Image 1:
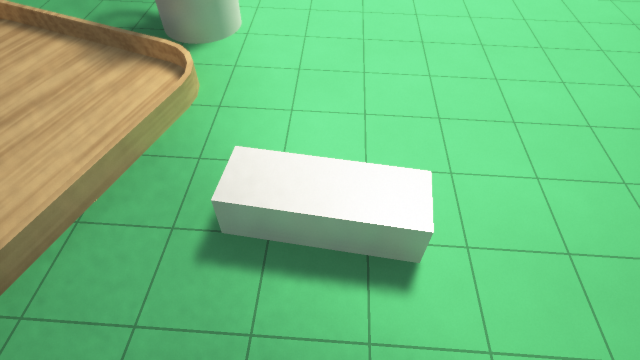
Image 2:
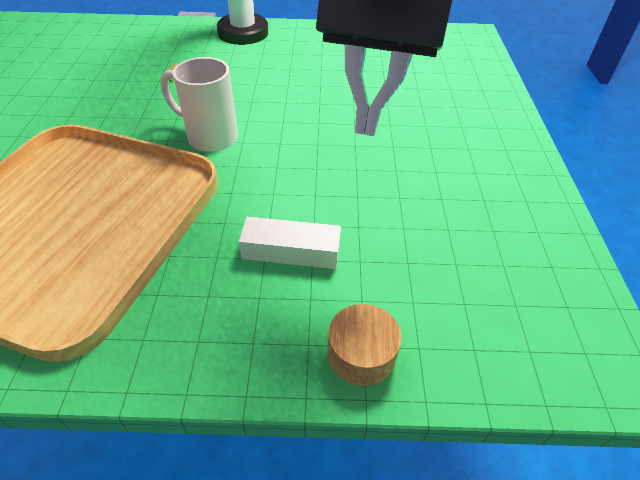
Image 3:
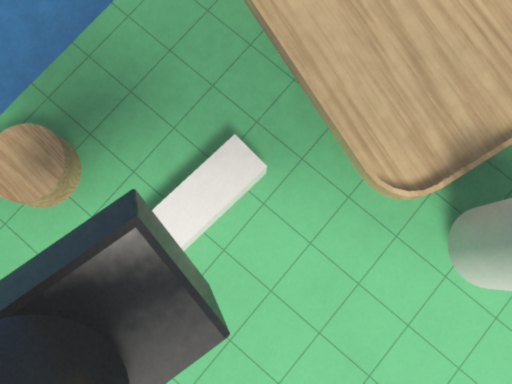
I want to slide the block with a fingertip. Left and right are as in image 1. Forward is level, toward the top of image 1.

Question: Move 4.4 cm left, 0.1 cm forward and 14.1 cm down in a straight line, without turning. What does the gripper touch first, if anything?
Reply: The block
